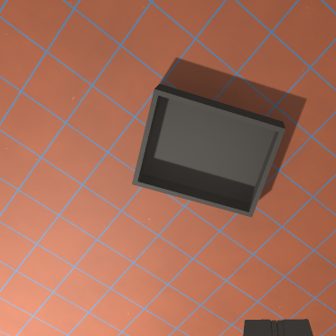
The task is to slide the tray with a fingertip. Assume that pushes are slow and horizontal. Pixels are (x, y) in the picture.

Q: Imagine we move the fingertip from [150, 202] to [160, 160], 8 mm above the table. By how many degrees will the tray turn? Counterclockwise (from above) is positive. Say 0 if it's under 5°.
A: -18
